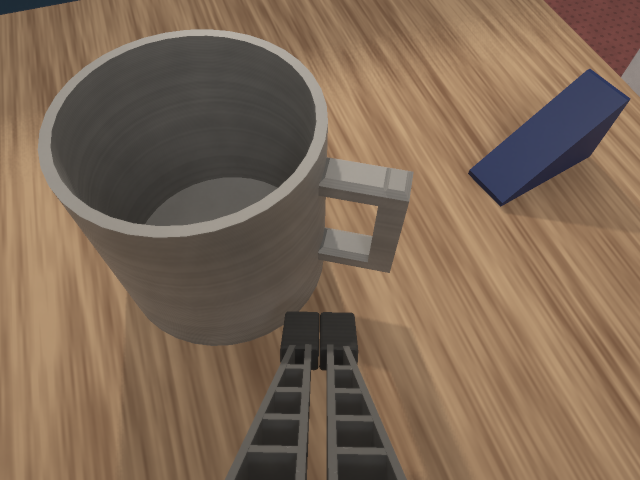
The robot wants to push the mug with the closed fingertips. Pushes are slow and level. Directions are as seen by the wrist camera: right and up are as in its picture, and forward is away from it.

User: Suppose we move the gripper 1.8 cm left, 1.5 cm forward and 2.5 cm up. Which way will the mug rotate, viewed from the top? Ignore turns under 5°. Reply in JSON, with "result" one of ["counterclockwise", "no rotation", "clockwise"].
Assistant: {"result": "no rotation"}

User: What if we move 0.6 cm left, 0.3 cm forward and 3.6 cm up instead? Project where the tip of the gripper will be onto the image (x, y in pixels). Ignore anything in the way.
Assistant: (302, 210)

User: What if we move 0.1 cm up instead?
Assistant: (319, 319)

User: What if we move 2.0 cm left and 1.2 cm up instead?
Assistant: (258, 284)

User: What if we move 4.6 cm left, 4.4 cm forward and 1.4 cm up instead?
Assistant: (209, 269)
